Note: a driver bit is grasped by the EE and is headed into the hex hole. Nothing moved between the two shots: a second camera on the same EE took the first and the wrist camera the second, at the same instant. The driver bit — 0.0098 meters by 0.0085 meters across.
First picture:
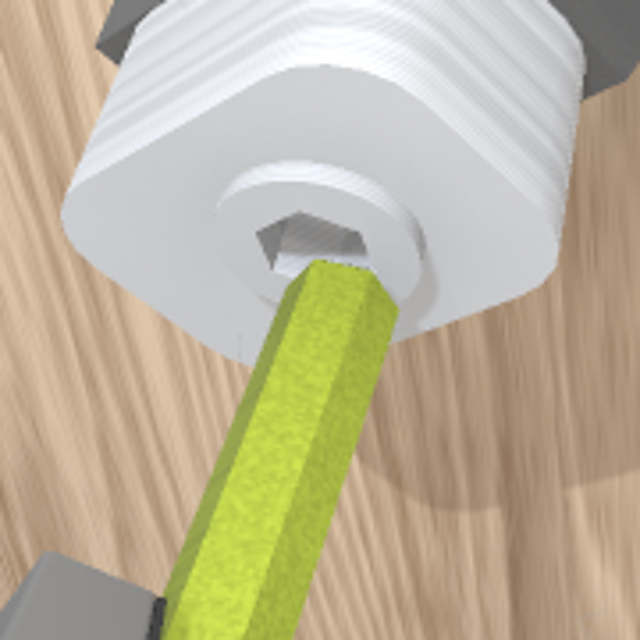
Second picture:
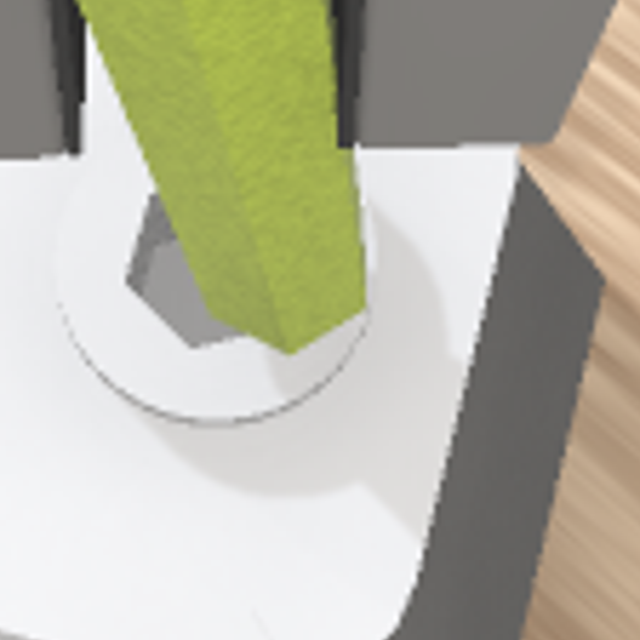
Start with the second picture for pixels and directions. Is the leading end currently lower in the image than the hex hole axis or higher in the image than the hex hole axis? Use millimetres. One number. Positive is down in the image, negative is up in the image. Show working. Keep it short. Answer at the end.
Leading end at x=287, y=270, hex hole at x=216, y=259
Gap along the axis ≈ 1.6 mm
Pushed straight in, it lands at x=286, y=277
Its miss has a component of 17.7 px down in the image
Scale that way ≈ 17.69 px/mm
Offset = 17.7 / 17.69 = 1.0 mm
Answer: 1.0
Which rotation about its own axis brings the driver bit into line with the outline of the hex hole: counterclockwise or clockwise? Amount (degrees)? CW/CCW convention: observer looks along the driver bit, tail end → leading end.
clockwise, 17 degrees
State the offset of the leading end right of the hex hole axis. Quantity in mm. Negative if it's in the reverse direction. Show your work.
Leading end at x=287, y=270, hex hole at x=216, y=259
Gap along the axis ≈ 1.6 mm
Pushed straight in, it lands at x=286, y=277
Its miss has a component of 70.1 px right
Scale that way ≈ 18.16 px/mm
Offset = 70.1 / 18.16 = 3.9 mm
Answer: 3.9
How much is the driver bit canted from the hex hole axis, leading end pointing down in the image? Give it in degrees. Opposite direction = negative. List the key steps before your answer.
Leading end at x=287, y=270
30 mm back along its center line: x=240, y=90
If it were straight, that would be at x=308, y=105
The difference has a component of 15.7 px up in the image
At about 22.72 px/mm, that's 15.7 / 22.72 = 0.7 mm
Its tail end leans asin(0.7 / 30) = 1° that way, so its leading end points down in the image
Answer: 1
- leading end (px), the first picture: x=344, y=293
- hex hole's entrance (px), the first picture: x=315, y=252
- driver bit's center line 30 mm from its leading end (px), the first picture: x=229, y=609
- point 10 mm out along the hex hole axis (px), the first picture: x=288, y=351
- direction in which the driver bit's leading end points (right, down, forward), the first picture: [0.25, -0.72, 0.65]
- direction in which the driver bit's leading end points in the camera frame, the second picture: [0.09, 0.30, 0.95]
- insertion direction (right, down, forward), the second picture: [0.00, 0.28, 0.96]
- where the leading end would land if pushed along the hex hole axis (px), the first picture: x=348, y=278
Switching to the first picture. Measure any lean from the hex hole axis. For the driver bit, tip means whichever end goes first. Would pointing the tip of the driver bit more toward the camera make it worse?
No
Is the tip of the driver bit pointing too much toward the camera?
No
